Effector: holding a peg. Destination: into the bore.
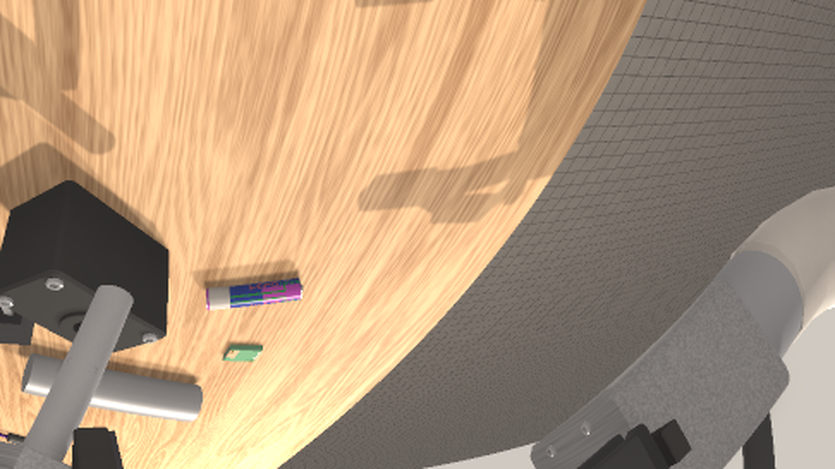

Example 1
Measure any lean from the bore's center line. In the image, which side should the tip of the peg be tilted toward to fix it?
Left

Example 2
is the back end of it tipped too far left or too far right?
left

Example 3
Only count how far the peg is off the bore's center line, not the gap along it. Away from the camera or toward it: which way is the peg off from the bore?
toward

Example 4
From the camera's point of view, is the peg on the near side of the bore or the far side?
The near side.

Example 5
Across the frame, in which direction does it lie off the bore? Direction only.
right
